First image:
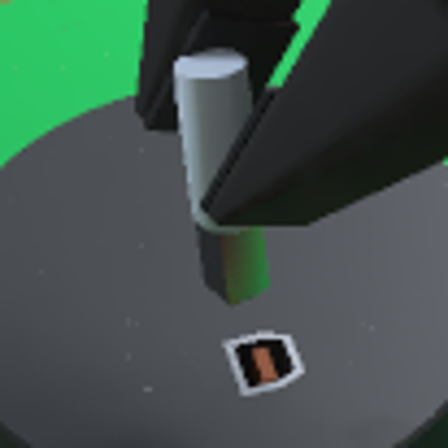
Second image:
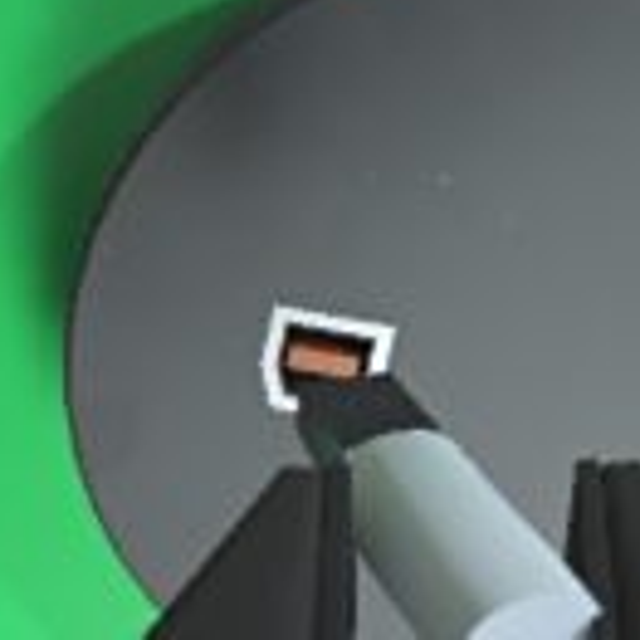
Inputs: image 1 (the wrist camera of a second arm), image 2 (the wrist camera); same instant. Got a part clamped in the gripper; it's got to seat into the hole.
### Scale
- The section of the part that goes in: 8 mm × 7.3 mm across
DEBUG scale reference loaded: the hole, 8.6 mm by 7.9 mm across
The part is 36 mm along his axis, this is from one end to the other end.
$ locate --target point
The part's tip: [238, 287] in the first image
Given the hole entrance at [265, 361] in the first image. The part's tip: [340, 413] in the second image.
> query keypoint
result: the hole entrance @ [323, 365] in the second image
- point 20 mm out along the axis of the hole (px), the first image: [263, 275]
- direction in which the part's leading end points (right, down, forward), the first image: [0.11, 0.88, 0.47]
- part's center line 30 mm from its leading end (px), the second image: [495, 607]
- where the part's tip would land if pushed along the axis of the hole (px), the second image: [334, 332]
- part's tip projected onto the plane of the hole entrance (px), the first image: [241, 365]
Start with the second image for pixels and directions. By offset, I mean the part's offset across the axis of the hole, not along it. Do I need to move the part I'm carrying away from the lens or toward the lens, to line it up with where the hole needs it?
I need to move it away from the lens.
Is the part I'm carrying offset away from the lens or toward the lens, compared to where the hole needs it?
It's offset toward the lens.
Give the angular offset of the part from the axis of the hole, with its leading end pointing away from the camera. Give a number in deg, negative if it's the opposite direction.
-5.0
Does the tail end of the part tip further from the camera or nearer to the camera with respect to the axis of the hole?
further
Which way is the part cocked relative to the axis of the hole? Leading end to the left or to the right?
left
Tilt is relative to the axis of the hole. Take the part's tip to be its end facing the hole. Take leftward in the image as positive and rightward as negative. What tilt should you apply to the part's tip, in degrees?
-17.3°
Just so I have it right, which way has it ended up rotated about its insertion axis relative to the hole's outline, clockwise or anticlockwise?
Anticlockwise
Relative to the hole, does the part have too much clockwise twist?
No.
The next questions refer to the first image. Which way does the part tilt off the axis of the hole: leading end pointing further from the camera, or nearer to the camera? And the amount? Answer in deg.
nearer, 17.5 degrees
